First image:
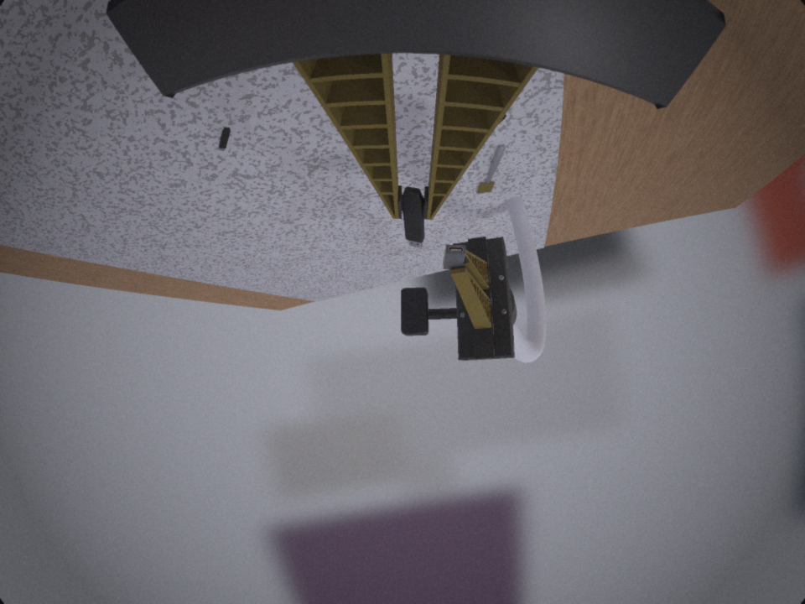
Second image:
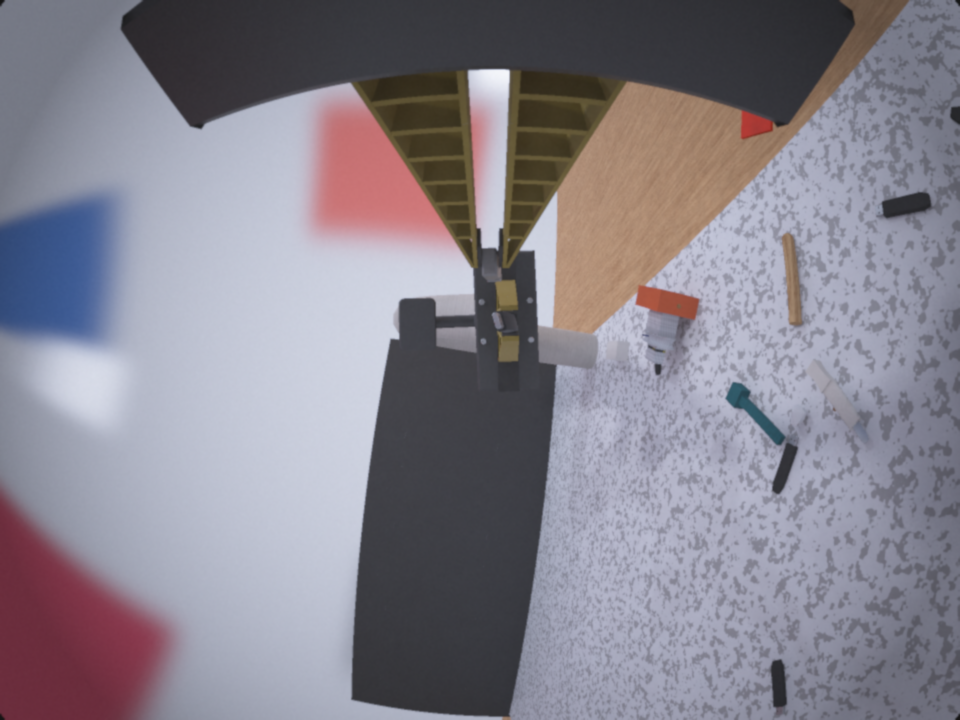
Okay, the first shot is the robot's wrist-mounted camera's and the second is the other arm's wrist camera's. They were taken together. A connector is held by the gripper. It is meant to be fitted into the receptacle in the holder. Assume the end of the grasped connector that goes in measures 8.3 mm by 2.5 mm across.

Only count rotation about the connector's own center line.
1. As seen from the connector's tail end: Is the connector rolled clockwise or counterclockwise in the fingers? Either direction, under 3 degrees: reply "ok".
clockwise
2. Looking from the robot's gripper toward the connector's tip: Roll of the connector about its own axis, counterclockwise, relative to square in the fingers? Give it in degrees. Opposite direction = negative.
-15
